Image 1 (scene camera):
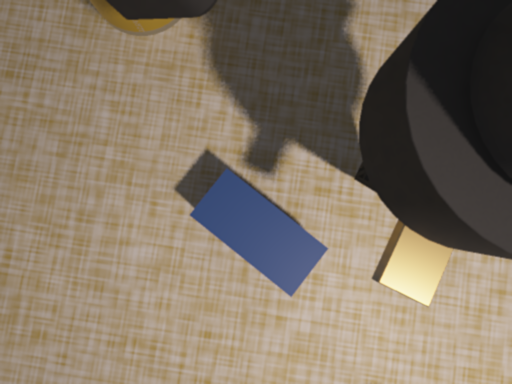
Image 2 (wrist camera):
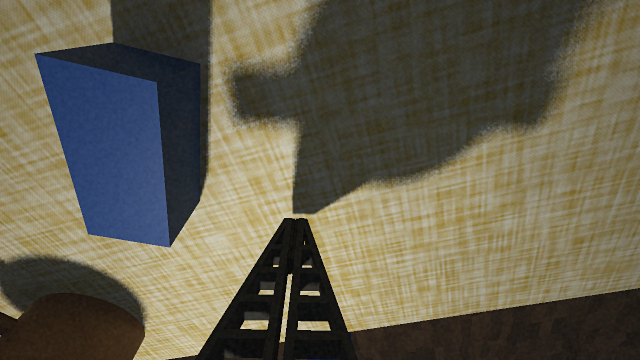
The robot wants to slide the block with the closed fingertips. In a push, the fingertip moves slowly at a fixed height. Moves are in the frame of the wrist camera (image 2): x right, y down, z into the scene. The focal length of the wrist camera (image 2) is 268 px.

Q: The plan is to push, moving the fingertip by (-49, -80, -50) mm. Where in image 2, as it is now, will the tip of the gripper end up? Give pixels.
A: (150, 32)

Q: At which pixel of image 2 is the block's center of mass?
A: (143, 150)

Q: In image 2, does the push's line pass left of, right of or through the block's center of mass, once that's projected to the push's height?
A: Right of it

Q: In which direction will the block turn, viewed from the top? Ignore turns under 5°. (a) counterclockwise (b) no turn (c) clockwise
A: a
